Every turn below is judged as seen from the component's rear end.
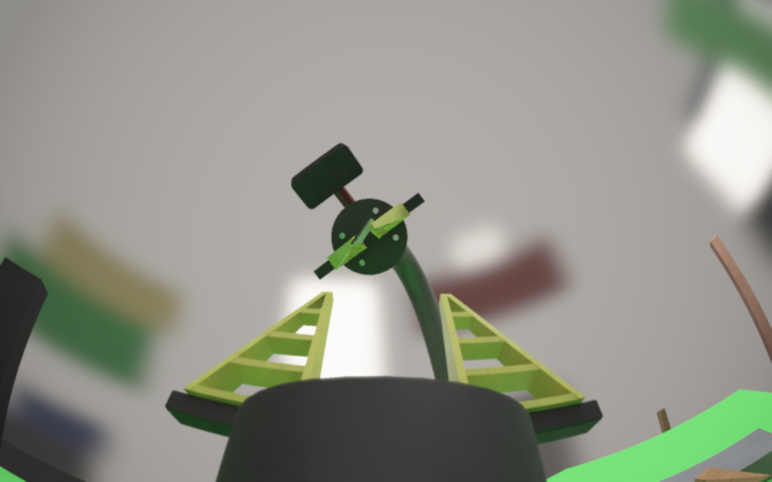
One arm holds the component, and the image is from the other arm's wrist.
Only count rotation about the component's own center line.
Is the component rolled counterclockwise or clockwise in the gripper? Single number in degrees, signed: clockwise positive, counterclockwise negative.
+19
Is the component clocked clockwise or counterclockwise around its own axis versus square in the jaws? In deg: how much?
Clockwise, 19°
